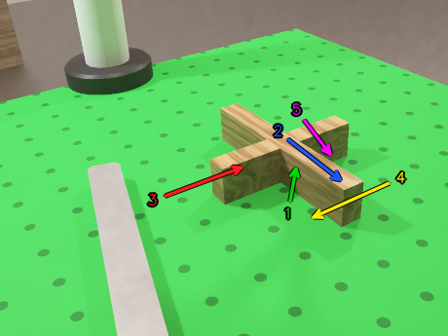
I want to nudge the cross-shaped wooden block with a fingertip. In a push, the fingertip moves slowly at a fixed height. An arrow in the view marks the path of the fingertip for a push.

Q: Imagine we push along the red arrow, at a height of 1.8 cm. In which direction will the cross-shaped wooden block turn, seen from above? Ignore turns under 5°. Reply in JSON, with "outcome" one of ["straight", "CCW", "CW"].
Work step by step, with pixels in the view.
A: The push goes from [165, 195] to [241, 167].
In the view, it goes mostly right.
The center of mass is at [282, 157].
The push's line passes through the center of mass.
Pushing right, through the center of mass, slides it with almost no turn.
Answer: {"outcome": "straight"}
